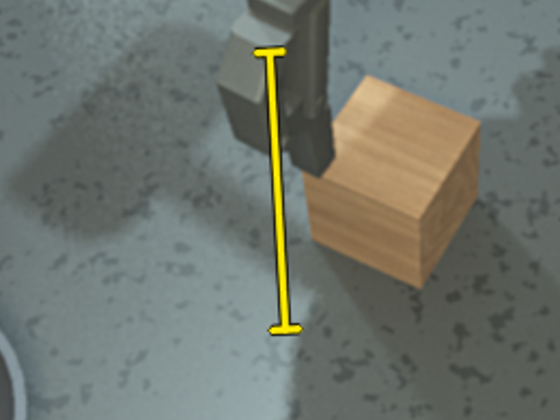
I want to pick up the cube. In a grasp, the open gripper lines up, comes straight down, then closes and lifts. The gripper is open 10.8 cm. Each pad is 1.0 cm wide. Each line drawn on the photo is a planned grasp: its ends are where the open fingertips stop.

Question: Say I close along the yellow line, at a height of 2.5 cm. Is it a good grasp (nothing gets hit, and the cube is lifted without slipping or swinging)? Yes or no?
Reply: No
